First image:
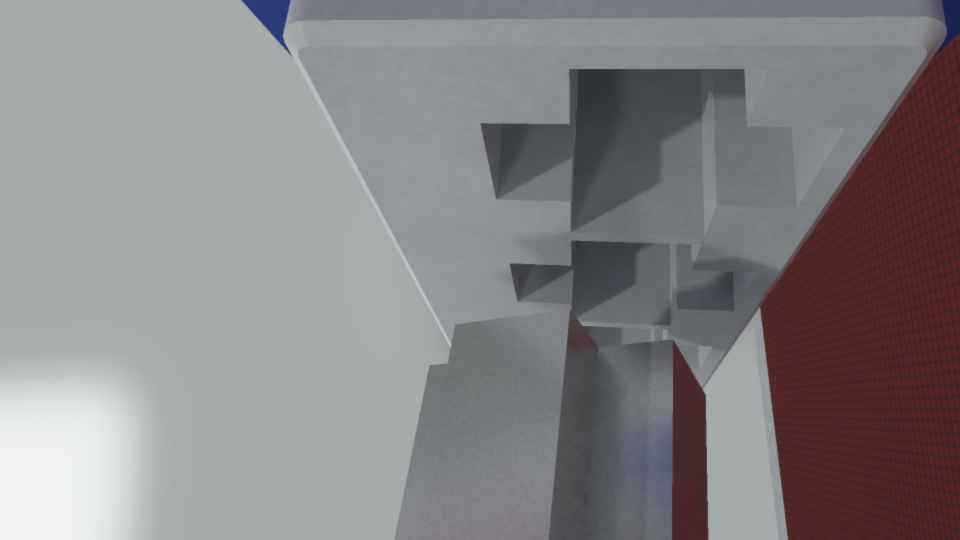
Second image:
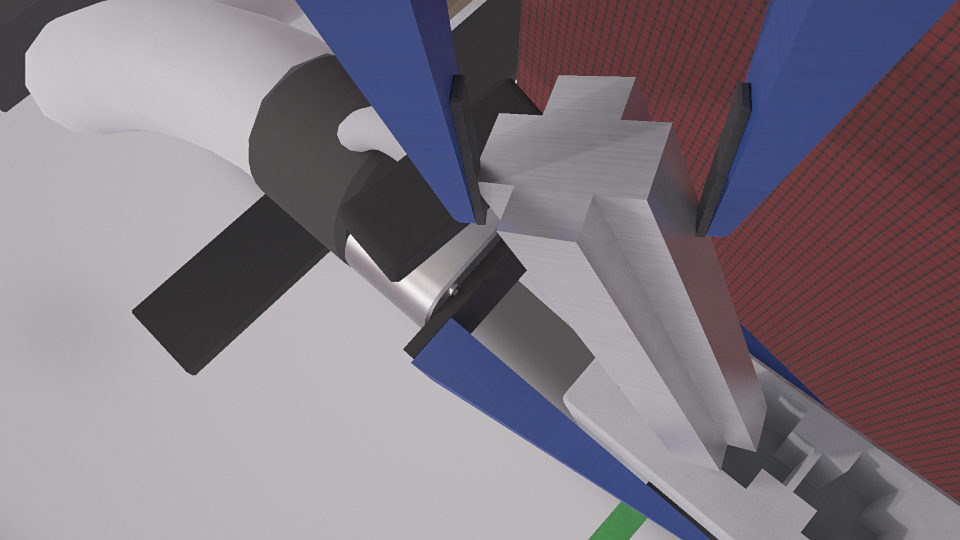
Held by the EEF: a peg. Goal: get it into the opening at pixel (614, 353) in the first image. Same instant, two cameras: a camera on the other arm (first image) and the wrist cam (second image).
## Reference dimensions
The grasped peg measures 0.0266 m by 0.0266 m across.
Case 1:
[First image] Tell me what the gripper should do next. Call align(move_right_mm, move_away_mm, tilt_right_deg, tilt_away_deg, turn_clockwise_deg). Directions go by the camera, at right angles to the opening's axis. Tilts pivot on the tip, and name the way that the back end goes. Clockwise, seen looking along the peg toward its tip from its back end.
align(6.3, 41.3, 2, 12, 22)

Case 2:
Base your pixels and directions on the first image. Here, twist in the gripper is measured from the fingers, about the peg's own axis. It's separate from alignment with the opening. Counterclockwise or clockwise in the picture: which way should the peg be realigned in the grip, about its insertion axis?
counterclockwise

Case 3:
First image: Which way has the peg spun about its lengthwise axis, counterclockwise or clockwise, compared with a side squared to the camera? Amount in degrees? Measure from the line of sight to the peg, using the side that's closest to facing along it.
25° counterclockwise

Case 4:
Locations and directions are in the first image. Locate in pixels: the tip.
(564, 379)

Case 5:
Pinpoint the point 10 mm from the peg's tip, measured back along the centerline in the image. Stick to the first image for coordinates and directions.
(555, 471)

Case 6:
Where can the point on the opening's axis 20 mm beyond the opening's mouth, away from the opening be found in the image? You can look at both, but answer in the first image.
(611, 481)

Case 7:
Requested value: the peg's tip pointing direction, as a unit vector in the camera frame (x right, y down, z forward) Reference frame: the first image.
[0.14, -0.83, 0.54]

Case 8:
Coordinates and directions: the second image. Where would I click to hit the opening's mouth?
(856, 508)

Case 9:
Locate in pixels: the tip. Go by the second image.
(710, 416)

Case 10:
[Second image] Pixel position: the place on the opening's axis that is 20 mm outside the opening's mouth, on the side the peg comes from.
(874, 501)

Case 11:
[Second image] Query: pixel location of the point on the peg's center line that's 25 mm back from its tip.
(693, 385)

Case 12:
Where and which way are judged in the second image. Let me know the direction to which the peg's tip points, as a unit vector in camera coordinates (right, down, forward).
[0.40, 0.45, 0.80]

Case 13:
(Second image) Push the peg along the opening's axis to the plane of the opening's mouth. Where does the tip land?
(708, 426)

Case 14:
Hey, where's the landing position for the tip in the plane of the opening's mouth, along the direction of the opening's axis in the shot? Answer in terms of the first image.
(570, 252)
